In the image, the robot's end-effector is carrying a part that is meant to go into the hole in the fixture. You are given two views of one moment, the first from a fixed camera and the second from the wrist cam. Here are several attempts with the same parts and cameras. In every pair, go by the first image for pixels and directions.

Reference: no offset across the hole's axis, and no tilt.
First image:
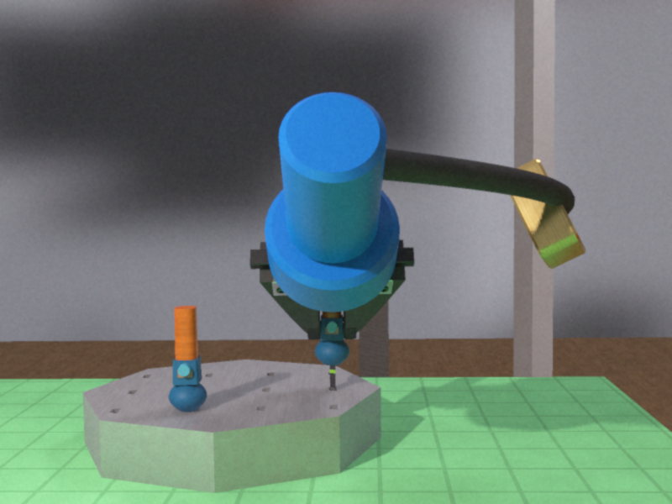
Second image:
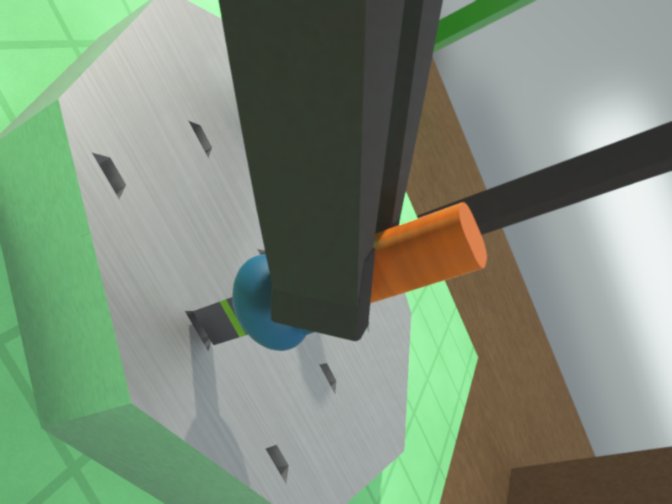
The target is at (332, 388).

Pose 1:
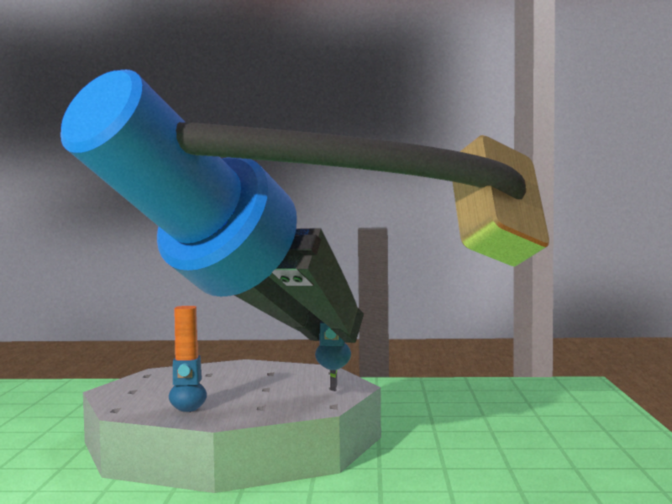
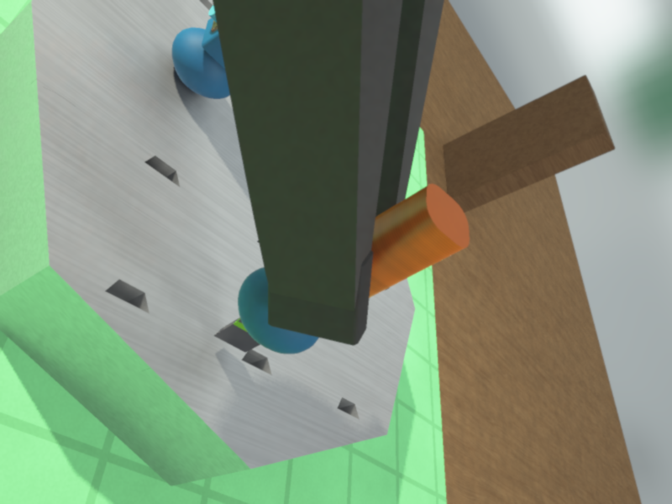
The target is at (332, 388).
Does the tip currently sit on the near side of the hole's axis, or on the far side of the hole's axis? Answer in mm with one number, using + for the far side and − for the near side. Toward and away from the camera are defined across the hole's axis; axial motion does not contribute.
-14.2
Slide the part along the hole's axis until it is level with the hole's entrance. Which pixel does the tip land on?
(333, 394)

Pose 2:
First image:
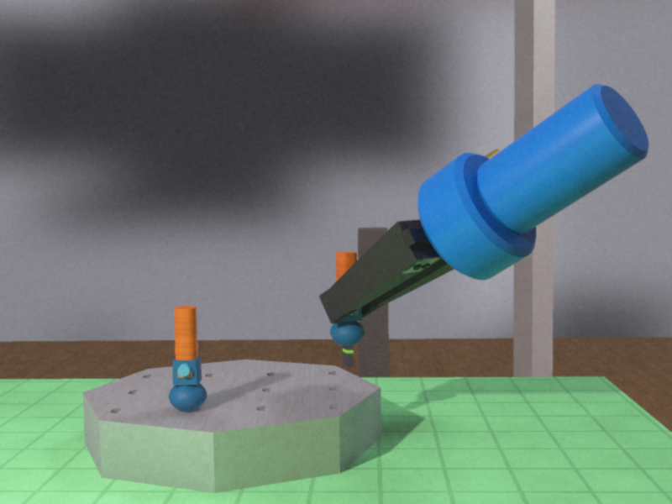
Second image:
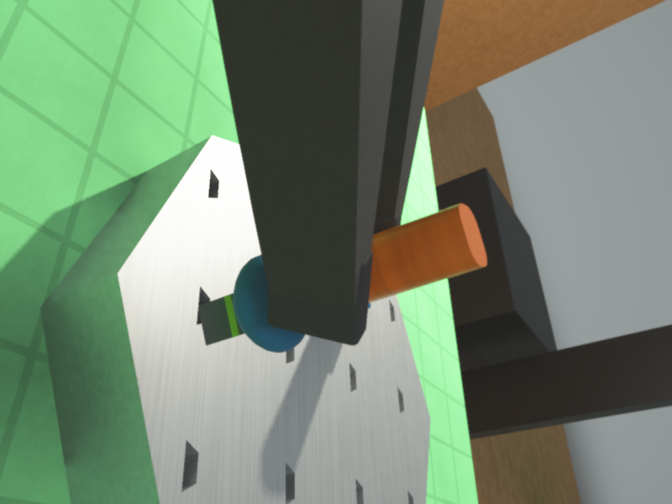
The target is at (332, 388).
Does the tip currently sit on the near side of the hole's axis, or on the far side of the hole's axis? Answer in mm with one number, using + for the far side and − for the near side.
12.1
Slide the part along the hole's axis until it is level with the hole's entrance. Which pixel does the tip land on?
(347, 384)

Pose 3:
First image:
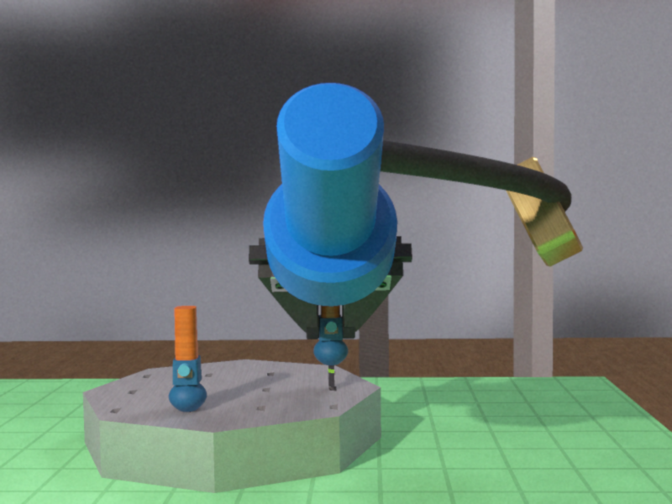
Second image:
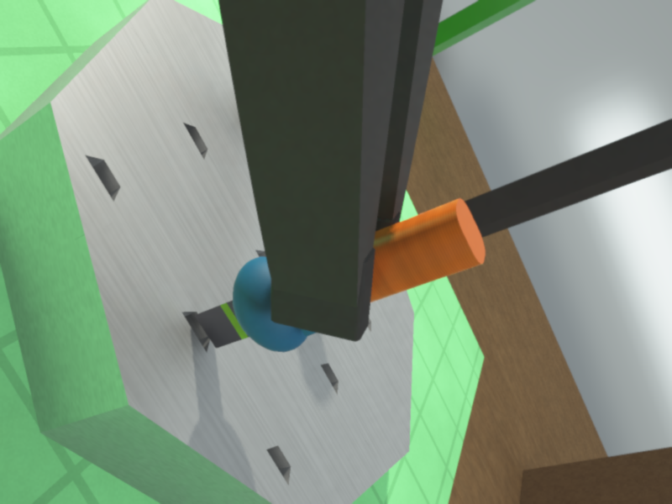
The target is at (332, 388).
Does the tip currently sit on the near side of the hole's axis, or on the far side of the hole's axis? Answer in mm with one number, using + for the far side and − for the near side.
1.2
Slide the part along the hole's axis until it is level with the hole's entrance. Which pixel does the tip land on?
(331, 388)

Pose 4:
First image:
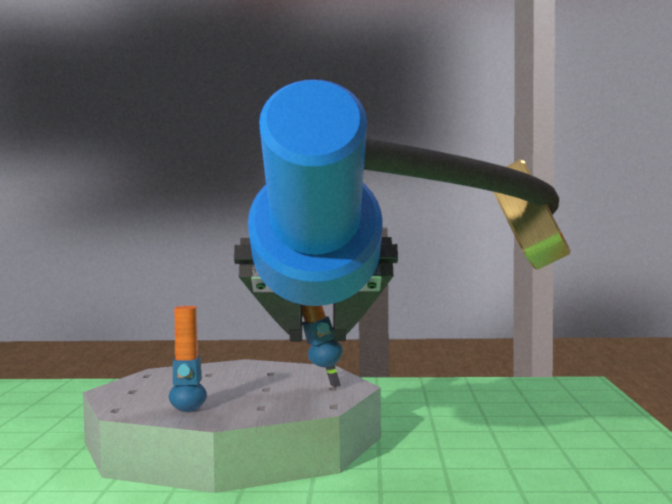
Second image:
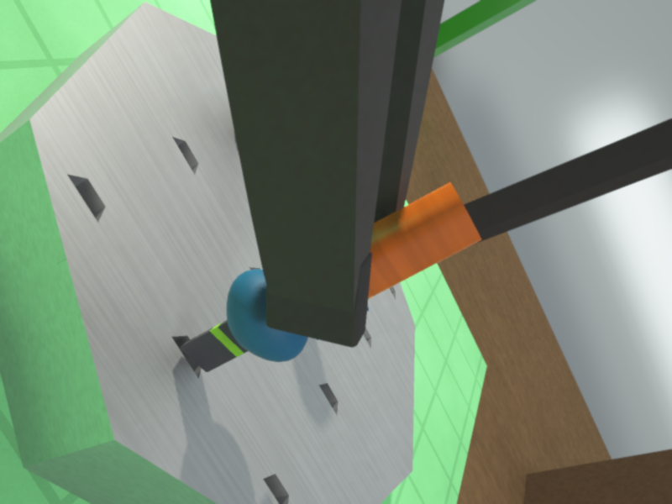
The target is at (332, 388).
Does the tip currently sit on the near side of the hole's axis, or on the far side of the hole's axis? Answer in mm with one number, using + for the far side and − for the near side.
0.4
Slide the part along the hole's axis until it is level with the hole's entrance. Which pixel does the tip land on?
(335, 388)

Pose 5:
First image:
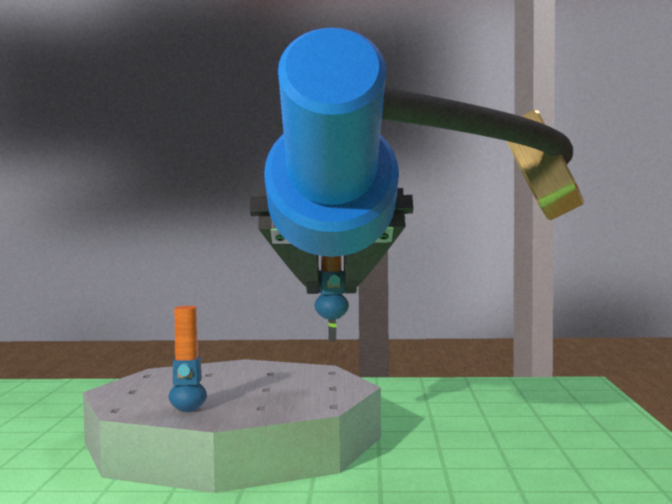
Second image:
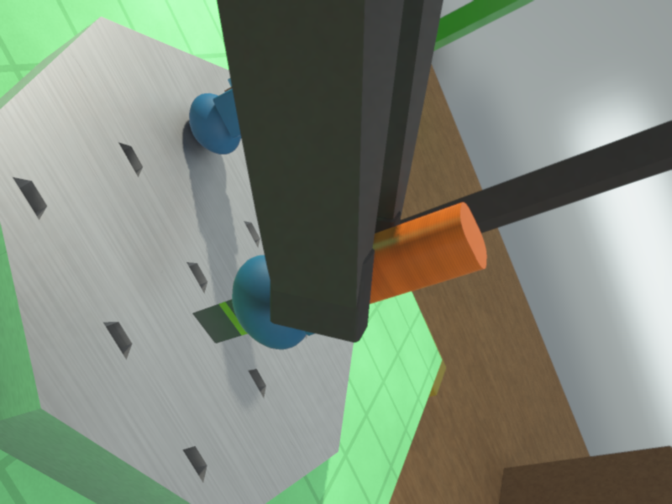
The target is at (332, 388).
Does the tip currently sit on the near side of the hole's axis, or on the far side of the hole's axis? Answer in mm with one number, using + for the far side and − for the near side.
4.5
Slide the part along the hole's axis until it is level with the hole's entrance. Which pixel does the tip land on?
(332, 387)
